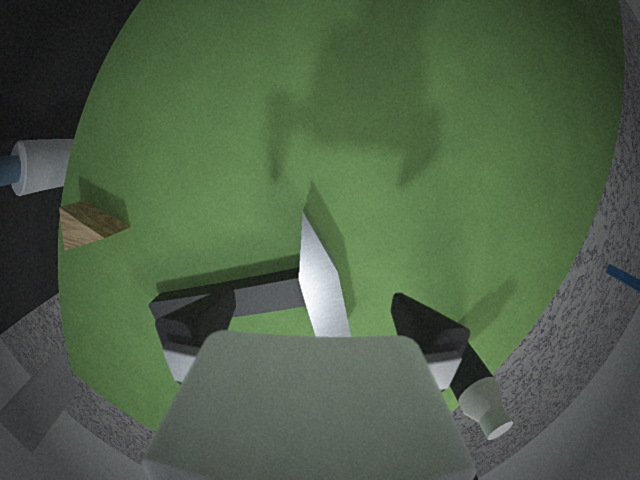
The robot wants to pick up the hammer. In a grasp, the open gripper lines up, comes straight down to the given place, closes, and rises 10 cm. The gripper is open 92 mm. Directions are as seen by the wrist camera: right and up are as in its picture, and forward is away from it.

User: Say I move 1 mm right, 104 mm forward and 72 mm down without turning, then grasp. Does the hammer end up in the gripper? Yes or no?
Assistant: No

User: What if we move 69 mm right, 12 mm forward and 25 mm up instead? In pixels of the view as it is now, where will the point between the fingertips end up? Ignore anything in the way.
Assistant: [421, 256]

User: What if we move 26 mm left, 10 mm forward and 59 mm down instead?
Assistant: [276, 379]

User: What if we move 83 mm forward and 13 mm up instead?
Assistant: [315, 264]

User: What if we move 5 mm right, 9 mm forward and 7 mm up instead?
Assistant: [321, 286]
